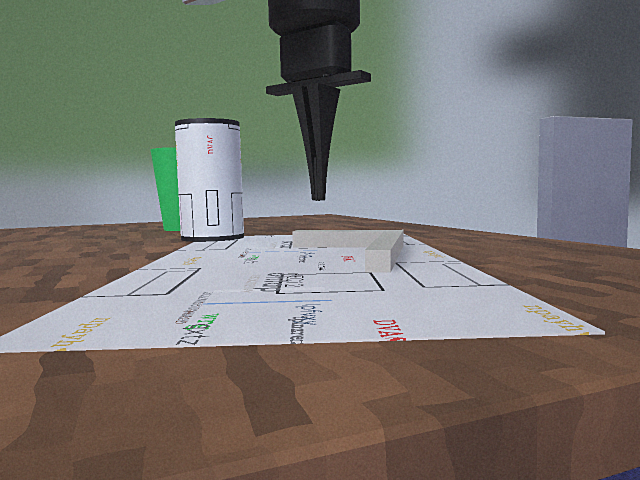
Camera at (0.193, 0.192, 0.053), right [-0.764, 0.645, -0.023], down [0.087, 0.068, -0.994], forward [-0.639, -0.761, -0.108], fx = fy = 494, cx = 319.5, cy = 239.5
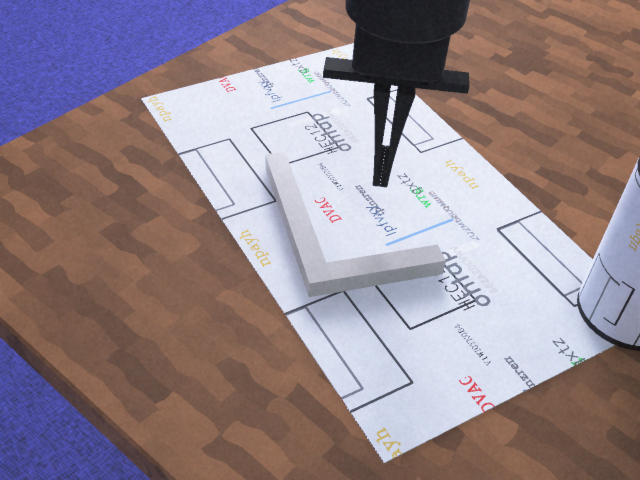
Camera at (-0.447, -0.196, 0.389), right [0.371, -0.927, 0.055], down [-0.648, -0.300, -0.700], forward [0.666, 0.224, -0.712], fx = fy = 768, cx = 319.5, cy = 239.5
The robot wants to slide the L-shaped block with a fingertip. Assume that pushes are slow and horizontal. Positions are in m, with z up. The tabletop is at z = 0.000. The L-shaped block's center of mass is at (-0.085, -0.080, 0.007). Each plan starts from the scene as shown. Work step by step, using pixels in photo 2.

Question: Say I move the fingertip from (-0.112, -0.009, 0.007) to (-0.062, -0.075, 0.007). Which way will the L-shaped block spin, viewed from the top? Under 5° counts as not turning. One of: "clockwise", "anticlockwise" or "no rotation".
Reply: Center of mass: (328, 236)
Path: (218, 230) to (332, 214)
Looking along the push, its line passes 0.021 m left of the center of mass.
Pushing on the left turns it clockwise.
Answer: clockwise

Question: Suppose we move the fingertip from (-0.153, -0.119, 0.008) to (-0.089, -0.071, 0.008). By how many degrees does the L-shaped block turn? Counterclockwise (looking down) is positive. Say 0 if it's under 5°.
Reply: Center of mass: (328, 236)
Path: (345, 323) to (313, 235)
Looking along the push, its line passes 0.010 m left of the center of mass.
Pushing on the left turns it clockwise.
Answer: -17

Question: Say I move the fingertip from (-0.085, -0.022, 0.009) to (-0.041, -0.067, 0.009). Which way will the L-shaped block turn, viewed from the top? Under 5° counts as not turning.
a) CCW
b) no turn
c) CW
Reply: Center of mass: (328, 236)
Path: (253, 211) to (333, 192)
Looking along the push, its line passes 0.040 m left of the center of mass.
Pushing on the left turns it clockwise.
Answer: c
